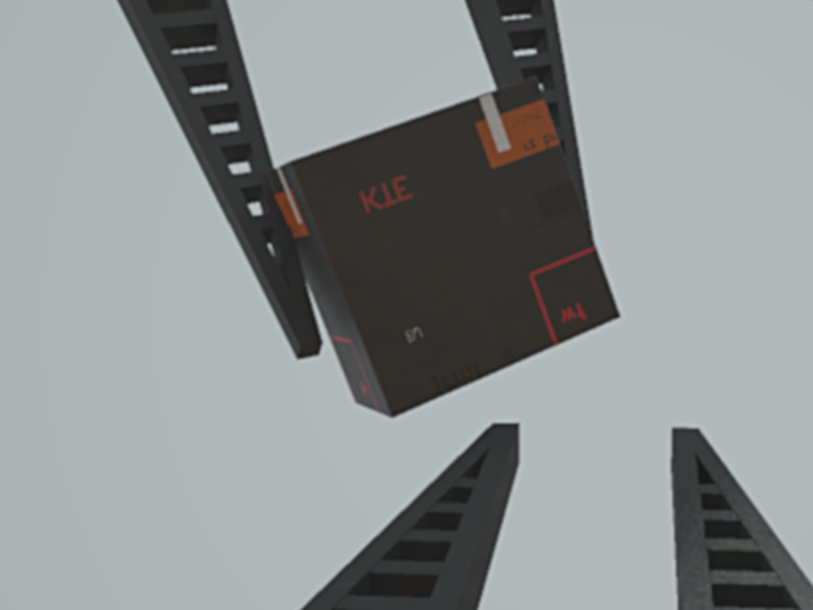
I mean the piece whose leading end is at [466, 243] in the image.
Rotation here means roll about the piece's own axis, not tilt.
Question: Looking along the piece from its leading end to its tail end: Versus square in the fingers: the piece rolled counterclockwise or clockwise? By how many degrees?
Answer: counterclockwise, 11 deg
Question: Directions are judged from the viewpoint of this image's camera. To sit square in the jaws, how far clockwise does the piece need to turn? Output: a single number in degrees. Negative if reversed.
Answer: 11
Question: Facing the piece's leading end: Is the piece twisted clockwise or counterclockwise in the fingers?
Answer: counterclockwise
